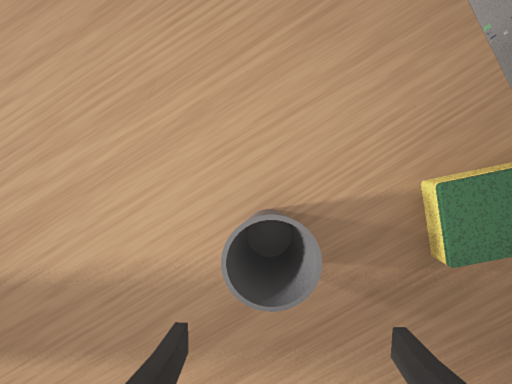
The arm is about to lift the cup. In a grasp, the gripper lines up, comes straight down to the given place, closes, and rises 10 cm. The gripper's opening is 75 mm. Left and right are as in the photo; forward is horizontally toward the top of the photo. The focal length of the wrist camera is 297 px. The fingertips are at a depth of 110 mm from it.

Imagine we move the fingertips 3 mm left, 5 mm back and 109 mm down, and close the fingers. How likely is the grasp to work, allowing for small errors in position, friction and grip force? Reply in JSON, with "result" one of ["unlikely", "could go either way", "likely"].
{"result": "likely"}
